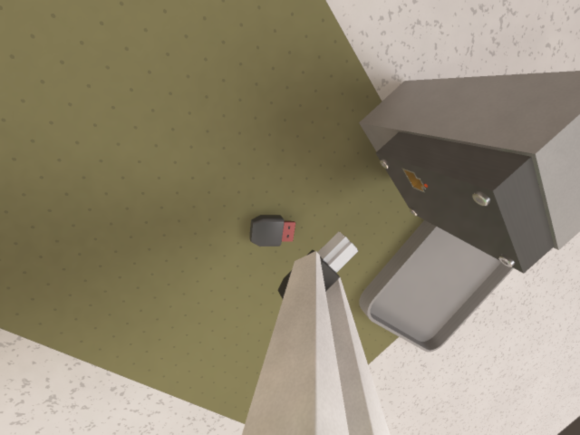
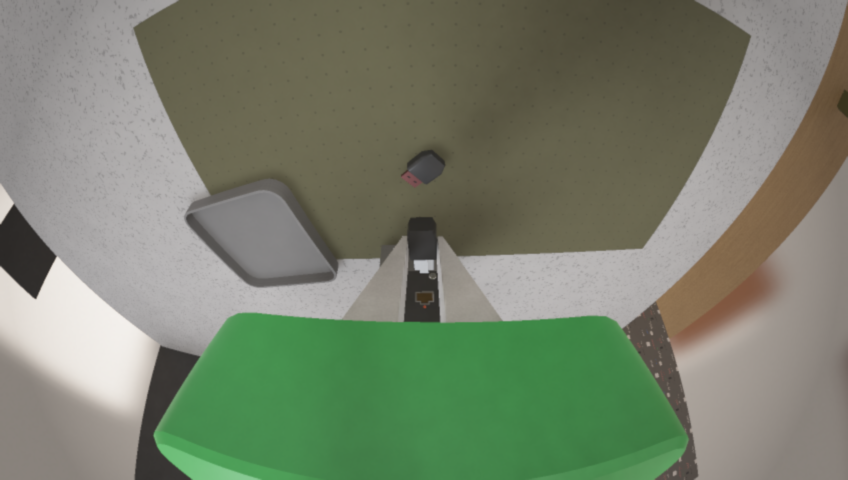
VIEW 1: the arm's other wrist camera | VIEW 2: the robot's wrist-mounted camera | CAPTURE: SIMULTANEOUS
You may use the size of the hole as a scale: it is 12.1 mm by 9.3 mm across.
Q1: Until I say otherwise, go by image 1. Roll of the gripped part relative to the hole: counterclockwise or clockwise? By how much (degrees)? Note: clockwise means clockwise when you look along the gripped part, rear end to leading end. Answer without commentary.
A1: 1° clockwise
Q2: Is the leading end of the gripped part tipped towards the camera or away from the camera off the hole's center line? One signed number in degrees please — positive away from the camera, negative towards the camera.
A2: +1
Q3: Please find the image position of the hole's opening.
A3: (413, 180)
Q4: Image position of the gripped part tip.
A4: (348, 240)
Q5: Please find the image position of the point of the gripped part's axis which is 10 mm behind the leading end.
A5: (333, 255)
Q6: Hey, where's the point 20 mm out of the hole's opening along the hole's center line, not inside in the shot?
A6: (382, 208)
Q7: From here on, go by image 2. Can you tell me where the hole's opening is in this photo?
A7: (424, 296)
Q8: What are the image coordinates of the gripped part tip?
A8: (424, 265)
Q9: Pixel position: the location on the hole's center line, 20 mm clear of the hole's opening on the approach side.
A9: (424, 283)
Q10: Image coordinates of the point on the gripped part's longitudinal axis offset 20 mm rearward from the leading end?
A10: (422, 247)
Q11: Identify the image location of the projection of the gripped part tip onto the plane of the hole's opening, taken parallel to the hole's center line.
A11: (424, 298)
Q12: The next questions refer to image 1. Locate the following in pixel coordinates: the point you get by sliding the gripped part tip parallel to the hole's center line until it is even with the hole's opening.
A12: (415, 180)
